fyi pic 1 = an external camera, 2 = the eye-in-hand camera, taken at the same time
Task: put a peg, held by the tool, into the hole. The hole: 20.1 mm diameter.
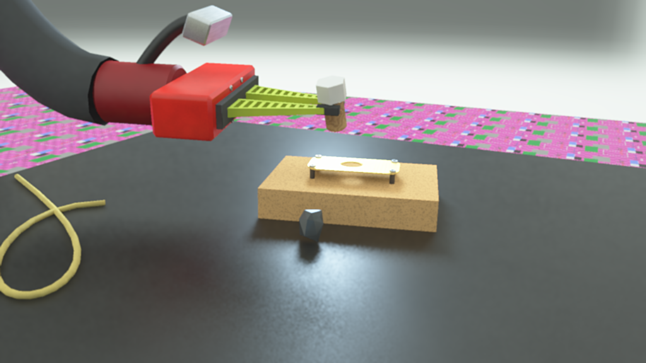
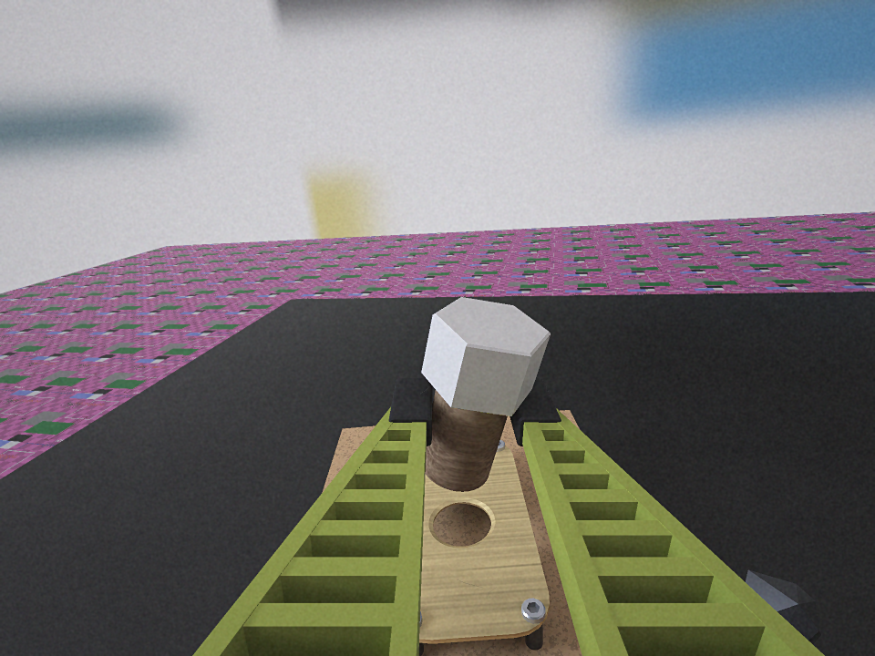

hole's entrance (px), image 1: [351, 164]
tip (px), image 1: [336, 128]
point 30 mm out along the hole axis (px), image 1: [352, 133]
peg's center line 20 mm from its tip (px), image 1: [334, 109]
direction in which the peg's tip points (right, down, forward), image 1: [0.14, 0.85, 0.51]
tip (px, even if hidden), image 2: [453, 469]
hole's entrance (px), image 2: [461, 521]
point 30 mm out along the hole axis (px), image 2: [455, 448]
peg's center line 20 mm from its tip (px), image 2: [468, 414]
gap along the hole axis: 34 mm
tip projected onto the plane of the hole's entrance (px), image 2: [462, 558]
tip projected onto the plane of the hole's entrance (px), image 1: [335, 162]
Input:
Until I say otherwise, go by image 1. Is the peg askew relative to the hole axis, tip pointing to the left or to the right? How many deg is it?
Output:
9° right
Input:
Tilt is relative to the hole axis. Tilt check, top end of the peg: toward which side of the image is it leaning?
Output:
Left
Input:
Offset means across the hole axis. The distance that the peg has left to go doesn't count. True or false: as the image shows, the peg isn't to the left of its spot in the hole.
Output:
False
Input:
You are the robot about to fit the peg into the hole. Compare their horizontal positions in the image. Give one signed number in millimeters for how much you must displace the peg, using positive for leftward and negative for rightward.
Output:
-15 mm
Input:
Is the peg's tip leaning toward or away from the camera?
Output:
It's leaning away from the camera.
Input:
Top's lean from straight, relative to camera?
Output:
14° toward the camera.
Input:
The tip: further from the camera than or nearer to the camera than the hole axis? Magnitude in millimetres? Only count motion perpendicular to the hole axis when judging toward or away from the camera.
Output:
3 mm further
